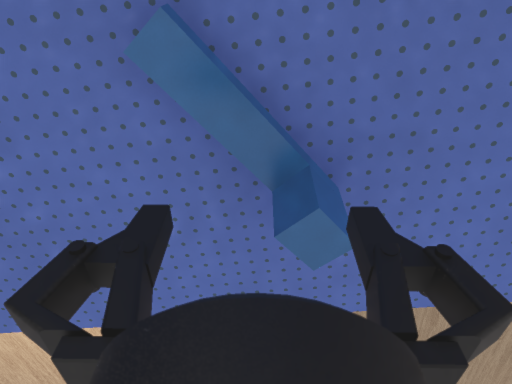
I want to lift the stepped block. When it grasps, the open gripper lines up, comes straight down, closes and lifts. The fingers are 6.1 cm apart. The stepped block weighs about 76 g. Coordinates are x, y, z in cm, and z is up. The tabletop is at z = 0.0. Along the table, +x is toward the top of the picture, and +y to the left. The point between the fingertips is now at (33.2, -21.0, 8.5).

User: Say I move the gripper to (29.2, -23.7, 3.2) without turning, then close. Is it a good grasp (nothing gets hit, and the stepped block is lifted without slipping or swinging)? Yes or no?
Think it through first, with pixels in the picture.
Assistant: Open fingertips: (252, 212) and (365, 214)
Their height above the table: 3.2 cm
Way in: clear.
The fingers overlap it by 2.0 cm from their tips.
Width at the pads: 4.1 cm
Once gripped, the pads press on it about 10° from head-on.
Weight: about 76 g
Center of mass: (273, 165), 2.8 cm horizontally from the middle of where it's gripped
The pads can hold that.
Answer: Yes

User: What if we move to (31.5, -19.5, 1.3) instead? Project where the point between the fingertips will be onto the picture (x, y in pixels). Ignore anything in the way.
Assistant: (233, 158)

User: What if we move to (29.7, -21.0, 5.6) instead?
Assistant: (259, 236)

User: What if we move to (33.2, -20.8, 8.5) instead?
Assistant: (254, 217)

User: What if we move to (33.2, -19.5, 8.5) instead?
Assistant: (217, 217)
